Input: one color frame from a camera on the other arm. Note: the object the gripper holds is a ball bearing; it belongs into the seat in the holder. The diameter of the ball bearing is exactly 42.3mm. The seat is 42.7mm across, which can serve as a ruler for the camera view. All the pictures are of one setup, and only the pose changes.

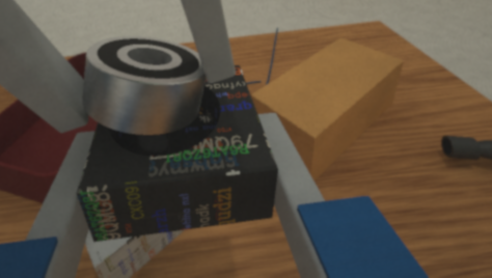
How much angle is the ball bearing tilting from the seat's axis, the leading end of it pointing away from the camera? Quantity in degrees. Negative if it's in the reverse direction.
-8.5
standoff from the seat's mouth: 6.5 mm

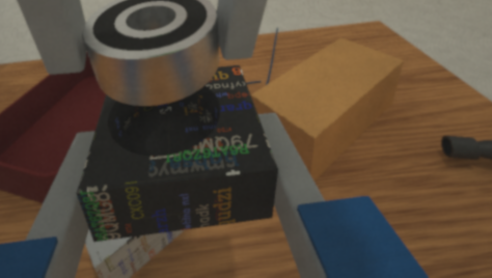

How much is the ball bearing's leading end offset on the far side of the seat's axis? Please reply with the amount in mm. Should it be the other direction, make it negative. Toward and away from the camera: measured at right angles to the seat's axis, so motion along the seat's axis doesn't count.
0.0

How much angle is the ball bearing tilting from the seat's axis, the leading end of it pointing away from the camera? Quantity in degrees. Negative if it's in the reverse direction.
4.7
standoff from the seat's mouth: 22.7 mm

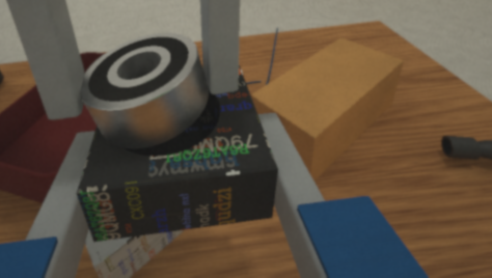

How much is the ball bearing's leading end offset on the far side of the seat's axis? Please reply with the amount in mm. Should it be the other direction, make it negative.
0.9
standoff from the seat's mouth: 4.4 mm

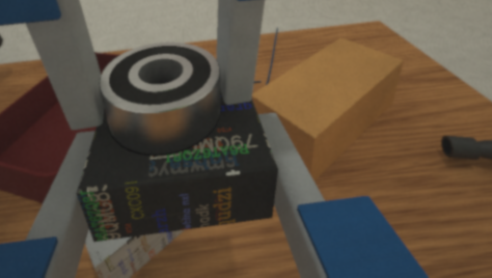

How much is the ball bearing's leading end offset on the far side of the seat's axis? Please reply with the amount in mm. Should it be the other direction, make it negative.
-0.1

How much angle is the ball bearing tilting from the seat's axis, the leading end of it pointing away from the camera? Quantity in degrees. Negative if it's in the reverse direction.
-0.1
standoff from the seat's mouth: 0.8 mm

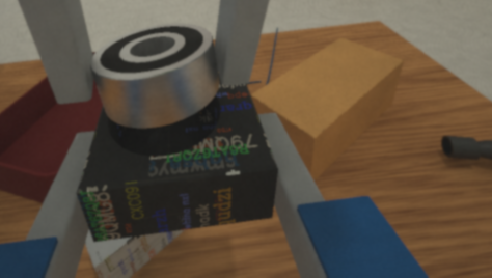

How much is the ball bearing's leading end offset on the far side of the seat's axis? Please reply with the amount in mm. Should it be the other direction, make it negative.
0.0

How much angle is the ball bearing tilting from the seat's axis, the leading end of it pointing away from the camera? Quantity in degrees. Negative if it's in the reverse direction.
-6.4
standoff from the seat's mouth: 10.4 mm

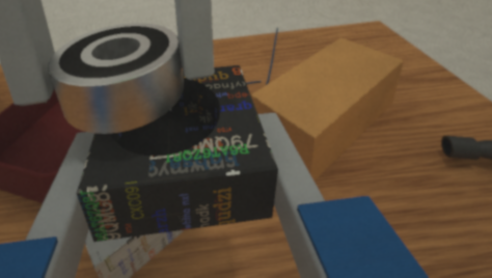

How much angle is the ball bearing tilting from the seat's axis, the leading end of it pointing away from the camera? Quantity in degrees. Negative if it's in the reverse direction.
-2.8
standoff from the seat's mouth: 11.4 mm

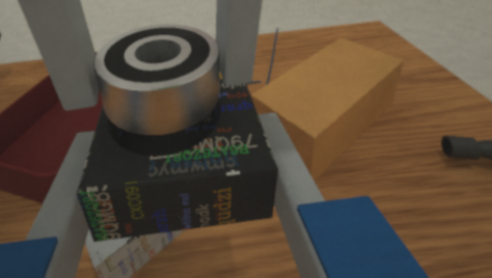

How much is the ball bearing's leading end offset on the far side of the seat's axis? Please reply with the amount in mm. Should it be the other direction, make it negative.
0.0

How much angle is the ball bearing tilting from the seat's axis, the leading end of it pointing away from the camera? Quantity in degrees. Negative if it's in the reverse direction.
0.0
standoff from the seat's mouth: 9.2 mm

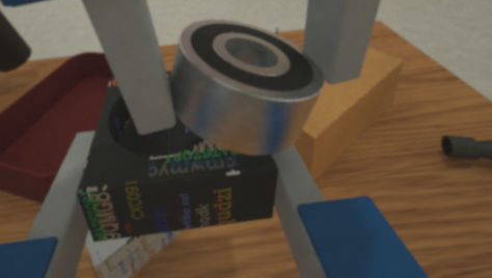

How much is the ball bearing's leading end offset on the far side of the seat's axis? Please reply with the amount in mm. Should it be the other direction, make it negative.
-17.0

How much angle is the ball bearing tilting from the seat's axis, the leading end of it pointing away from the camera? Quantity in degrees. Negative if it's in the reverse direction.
-1.3
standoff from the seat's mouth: 17.5 mm
